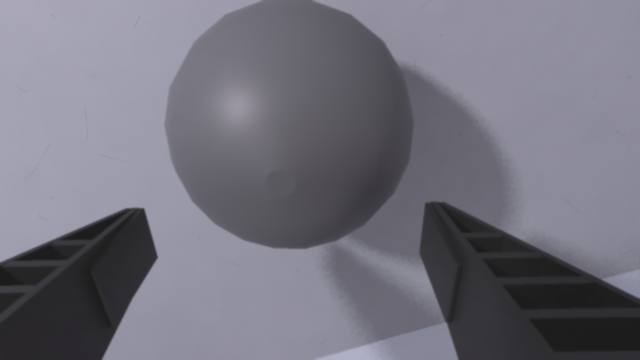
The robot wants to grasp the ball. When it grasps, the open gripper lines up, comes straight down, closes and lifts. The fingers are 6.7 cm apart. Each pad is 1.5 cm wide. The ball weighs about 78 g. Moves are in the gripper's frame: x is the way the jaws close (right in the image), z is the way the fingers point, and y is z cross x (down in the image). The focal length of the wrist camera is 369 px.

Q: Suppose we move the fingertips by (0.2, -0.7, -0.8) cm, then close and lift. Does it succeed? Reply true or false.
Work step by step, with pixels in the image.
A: Open fingertips: (139, 226) and (445, 220)
Their height above the table: 5.8 cm
Way in: clear.
The fingers overlap it by 0.4 cm from their tips.
They meet a corner or a slope.
That's too steep for friction to hold.
Answer: false

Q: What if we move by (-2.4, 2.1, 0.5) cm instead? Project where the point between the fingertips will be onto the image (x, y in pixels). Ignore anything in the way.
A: (209, 283)

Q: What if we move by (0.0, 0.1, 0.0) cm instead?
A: (286, 235)

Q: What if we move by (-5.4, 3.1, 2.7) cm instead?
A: (146, 263)

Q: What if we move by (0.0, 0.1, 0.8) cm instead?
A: (288, 215)

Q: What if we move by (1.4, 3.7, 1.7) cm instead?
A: (339, 292)

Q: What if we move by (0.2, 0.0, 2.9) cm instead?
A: (299, 178)

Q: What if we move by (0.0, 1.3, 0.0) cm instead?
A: (289, 271)
